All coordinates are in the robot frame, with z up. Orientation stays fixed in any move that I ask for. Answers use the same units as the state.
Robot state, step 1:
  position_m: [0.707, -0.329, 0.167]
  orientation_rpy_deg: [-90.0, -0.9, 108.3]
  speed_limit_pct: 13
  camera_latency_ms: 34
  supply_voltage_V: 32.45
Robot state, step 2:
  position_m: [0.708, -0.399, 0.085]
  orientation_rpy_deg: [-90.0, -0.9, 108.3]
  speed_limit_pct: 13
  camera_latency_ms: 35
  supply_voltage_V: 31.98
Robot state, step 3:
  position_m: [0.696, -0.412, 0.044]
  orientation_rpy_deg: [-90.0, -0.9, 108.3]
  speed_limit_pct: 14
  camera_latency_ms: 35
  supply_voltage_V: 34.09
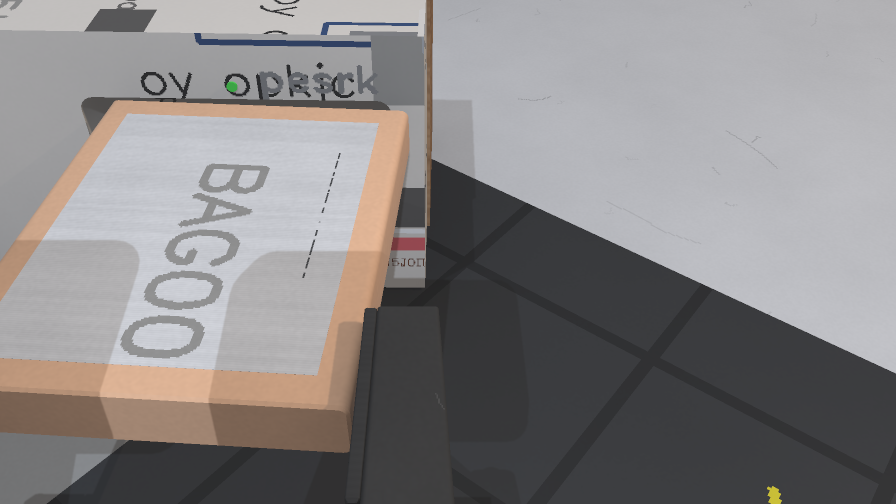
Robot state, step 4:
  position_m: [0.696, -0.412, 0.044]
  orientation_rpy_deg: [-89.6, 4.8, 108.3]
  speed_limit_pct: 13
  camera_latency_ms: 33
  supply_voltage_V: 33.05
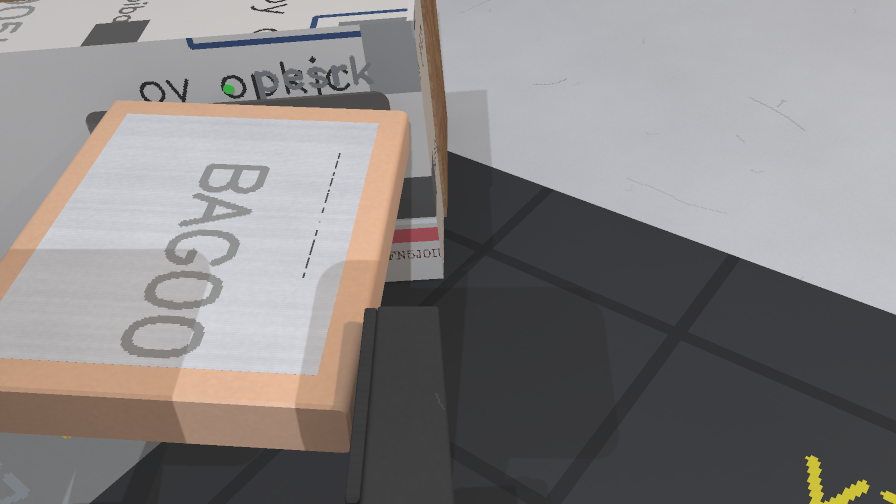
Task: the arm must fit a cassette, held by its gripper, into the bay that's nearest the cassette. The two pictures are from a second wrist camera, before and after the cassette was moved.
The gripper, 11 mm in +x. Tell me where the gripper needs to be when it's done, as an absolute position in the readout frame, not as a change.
[0.707, -0.412, 0.044]
